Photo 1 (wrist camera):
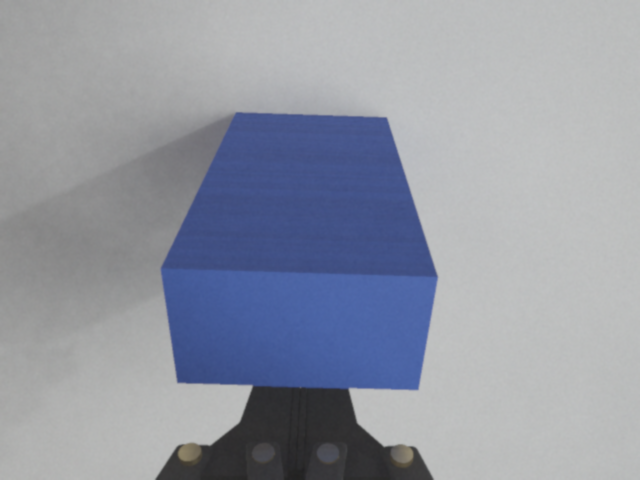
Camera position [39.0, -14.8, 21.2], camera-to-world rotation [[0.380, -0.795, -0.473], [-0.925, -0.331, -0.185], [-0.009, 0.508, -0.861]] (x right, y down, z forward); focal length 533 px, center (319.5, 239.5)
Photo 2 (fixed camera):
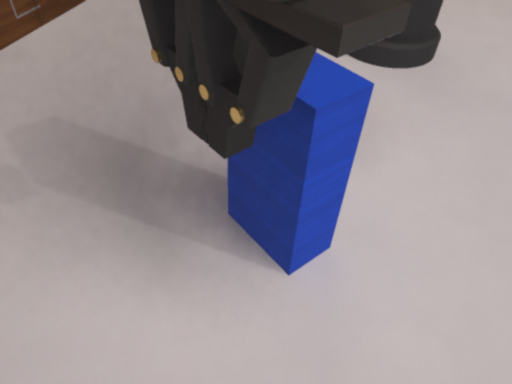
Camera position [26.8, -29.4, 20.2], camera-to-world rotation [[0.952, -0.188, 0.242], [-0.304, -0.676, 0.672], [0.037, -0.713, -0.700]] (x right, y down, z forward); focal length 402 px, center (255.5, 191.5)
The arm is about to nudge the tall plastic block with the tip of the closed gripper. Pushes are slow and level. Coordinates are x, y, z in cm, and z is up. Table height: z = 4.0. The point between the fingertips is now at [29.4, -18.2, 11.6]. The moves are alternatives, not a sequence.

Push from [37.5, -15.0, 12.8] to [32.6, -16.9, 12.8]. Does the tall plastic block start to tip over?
Yes.

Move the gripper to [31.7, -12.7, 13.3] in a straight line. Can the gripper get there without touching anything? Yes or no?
No

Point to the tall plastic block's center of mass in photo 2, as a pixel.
[285, 162]
